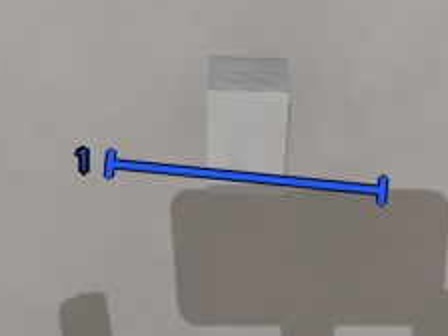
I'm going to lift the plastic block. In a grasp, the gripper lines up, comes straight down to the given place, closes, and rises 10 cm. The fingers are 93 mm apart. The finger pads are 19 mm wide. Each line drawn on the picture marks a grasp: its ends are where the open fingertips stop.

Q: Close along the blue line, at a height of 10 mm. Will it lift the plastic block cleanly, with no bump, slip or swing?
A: Yes
